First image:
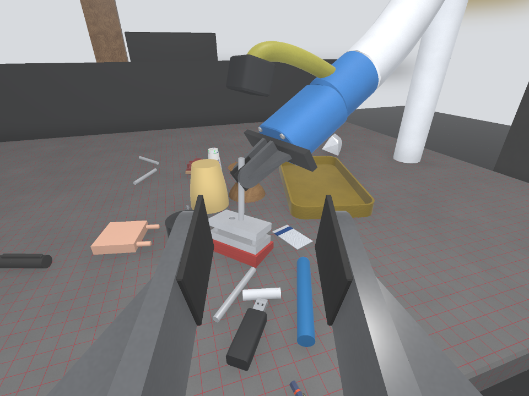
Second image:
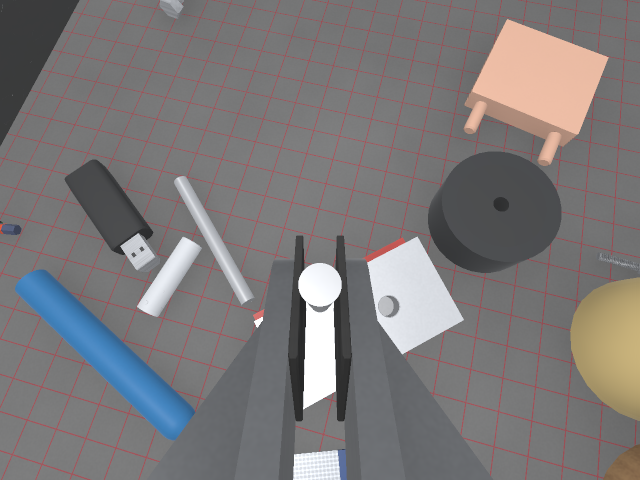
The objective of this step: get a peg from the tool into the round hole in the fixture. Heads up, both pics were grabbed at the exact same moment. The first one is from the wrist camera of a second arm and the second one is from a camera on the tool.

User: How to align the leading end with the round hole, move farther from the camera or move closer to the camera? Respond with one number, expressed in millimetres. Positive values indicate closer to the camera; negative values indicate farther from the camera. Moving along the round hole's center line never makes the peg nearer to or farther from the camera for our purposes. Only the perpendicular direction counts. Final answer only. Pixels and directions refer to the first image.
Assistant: -19

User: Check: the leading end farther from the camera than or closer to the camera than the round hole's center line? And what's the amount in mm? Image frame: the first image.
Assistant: 19 mm closer

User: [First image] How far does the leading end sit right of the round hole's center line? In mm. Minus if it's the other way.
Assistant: +8

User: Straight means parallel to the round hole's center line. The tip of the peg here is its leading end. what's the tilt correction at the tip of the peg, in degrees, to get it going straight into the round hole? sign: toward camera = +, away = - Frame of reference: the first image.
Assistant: +3°

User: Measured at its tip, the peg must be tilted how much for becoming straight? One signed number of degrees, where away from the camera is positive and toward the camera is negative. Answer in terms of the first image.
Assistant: -3°
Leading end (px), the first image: x=241, y=219
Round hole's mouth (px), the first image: x=232, y=218
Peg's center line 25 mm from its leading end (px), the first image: x=241, y=194
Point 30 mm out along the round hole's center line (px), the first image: x=232, y=189
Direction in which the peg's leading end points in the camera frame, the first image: [-0.04, 0.91, 0.40]
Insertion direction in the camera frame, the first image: [-0.05, 0.93, 0.35]
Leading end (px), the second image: x=319, y=302
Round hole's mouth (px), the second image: x=389, y=306
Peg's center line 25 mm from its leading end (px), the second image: x=319, y=297
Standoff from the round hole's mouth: 7 mm
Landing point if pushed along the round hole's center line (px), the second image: x=319, y=302
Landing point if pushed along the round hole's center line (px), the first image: x=241, y=226

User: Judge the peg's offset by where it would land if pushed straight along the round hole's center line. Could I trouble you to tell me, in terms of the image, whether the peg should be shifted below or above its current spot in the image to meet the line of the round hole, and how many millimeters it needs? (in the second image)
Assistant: Below, 1 mm

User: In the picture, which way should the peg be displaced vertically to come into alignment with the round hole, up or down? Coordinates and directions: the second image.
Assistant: Down
